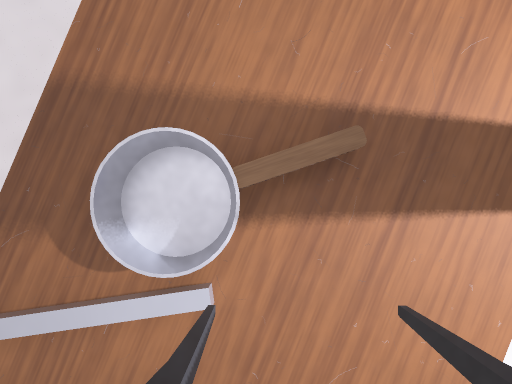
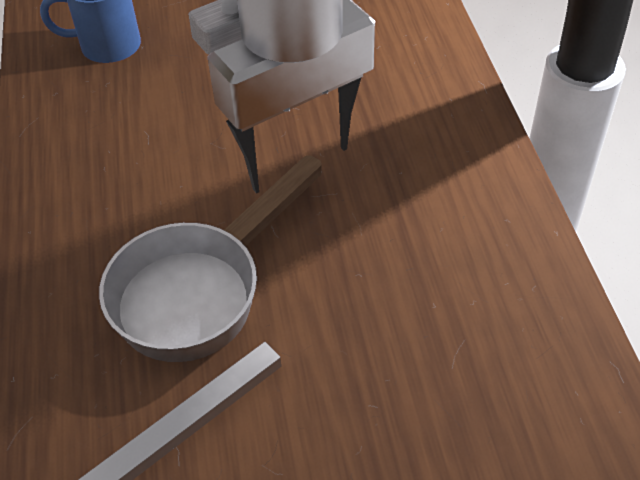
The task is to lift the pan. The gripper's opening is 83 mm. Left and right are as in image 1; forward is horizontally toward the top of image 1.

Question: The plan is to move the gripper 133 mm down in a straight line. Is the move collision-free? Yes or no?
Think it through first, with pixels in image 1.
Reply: Path of the gripper's tip: [306, 309] to [280, 248]
Height above the table: 158 mm to 25 mm
Nothing is in the way.
Answer: Yes
